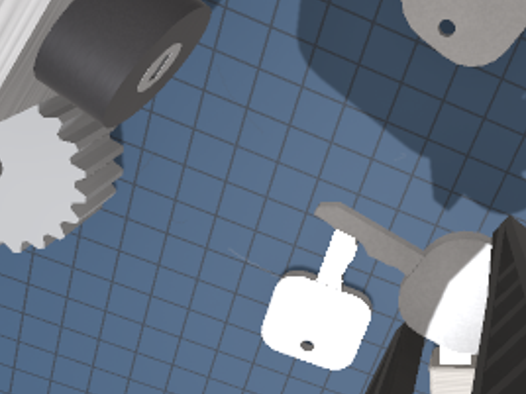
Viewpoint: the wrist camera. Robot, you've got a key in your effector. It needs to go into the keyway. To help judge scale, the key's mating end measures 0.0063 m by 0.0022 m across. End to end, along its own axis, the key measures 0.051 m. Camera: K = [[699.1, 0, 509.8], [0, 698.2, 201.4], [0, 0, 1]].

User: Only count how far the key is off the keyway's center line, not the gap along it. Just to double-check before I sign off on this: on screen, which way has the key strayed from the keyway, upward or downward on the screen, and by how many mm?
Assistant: Downward, 3.7 mm

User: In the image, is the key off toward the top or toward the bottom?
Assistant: Bottom

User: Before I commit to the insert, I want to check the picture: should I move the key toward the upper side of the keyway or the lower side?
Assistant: Move it toward the upper side in the picture.

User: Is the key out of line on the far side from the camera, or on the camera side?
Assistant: On the camera side, 7.1 mm.

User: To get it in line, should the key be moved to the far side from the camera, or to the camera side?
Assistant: To the far side from the camera, 7.1 mm.

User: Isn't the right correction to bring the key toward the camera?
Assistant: No

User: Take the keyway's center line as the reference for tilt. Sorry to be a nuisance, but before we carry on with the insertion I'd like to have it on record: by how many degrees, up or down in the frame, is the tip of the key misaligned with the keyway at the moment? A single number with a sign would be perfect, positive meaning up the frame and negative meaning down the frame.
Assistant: -6.6°

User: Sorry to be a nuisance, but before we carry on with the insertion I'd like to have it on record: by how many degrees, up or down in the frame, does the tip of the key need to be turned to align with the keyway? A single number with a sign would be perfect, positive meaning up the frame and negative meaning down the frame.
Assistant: +6.6°

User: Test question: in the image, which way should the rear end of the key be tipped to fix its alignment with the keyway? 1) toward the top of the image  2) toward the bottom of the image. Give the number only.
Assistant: 2
